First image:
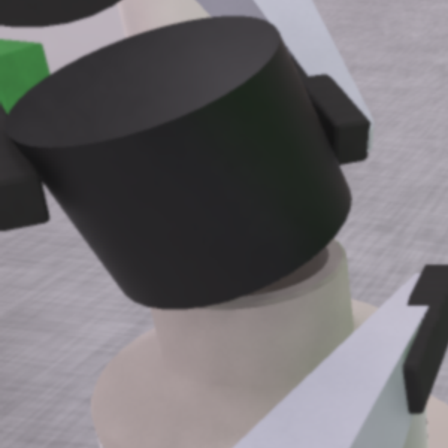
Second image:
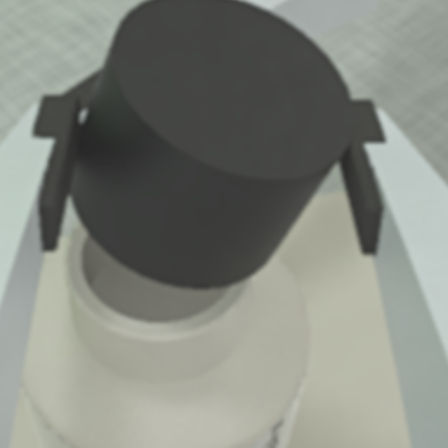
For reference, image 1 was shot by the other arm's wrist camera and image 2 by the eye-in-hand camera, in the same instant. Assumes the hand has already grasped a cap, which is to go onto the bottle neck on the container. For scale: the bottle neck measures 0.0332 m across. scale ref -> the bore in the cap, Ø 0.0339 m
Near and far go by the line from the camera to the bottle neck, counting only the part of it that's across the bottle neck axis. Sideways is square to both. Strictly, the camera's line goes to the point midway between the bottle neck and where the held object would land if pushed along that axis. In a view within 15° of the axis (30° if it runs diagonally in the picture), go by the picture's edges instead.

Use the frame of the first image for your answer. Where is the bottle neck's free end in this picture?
(248, 259)
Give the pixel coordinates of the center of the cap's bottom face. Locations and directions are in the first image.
(238, 232)
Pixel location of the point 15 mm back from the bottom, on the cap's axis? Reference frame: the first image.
(193, 155)
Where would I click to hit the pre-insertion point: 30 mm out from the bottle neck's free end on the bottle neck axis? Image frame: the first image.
(220, 92)
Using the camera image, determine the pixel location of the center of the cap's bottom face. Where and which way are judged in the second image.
(177, 193)
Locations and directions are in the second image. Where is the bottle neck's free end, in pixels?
(159, 255)
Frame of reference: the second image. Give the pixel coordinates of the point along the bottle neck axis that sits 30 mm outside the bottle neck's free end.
(157, 137)
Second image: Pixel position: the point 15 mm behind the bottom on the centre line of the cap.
(206, 136)
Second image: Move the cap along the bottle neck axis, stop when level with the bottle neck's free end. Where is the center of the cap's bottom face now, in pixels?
(177, 225)
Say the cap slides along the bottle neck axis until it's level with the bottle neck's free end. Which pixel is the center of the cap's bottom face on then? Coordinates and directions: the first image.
(246, 278)
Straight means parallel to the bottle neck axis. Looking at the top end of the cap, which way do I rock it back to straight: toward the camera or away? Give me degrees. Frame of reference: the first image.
Away from the camera, 5.7°
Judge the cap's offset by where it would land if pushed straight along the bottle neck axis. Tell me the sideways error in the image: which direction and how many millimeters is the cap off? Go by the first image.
Left, 0.8 mm
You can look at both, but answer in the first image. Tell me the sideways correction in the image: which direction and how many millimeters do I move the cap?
Right, 0.8 mm
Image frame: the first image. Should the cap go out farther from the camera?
Yes
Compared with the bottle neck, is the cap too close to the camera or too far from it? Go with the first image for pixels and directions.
Too close
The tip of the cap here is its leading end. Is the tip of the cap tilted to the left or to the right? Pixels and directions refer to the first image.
The tip is tilted to the right.
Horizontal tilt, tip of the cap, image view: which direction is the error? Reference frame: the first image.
Right
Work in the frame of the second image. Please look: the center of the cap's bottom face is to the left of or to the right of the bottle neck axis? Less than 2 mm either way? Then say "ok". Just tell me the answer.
right
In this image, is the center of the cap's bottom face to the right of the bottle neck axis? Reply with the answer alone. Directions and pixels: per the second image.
yes
